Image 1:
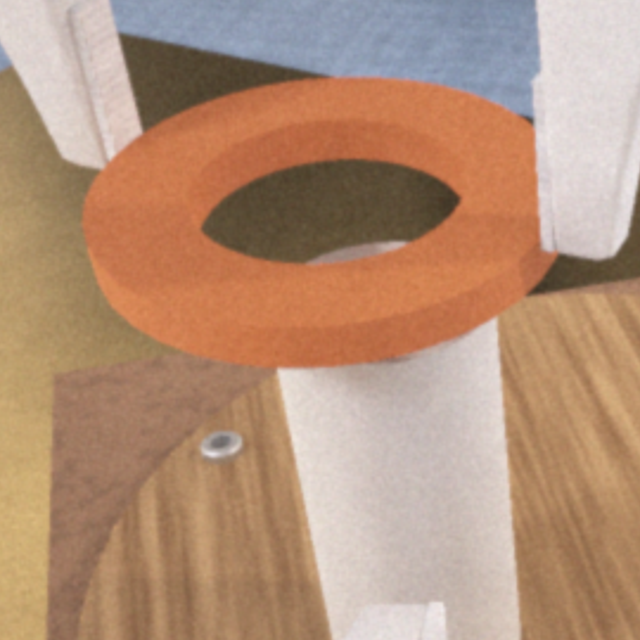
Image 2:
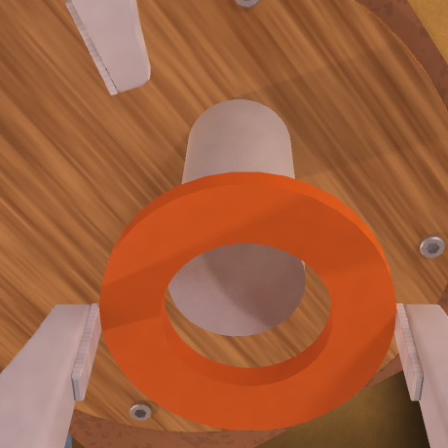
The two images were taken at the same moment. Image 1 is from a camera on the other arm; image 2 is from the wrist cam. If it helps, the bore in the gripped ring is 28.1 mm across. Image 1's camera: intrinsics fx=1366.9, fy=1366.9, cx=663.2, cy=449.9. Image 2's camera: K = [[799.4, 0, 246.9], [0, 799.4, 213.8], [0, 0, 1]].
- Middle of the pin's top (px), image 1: (381, 299)
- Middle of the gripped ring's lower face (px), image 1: (335, 227)
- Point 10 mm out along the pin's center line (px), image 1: (370, 221)
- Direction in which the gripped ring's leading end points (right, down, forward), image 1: [-0.02, 0.74, 0.67]
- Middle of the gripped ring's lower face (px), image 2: (247, 301)
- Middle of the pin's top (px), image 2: (236, 282)
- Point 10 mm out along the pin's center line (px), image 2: (236, 315)
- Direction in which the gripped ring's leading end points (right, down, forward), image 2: [0.03, -0.46, 0.89]
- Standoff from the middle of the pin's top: 10.9 mm
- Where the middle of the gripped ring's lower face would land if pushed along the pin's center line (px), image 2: (247, 264)
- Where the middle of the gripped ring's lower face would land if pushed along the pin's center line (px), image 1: (349, 314)
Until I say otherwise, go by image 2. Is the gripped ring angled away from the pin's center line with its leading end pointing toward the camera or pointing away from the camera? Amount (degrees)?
Away, 3°
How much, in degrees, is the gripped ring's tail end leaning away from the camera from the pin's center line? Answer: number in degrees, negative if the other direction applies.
-3
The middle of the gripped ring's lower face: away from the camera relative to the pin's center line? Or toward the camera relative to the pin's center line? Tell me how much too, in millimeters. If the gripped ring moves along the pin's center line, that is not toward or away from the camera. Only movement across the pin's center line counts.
Toward, 3.8 mm
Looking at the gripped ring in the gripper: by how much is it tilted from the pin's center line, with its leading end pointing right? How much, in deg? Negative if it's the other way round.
1
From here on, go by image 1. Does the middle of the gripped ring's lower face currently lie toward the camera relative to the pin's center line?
Yes
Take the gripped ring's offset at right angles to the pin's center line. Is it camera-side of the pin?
Yes.
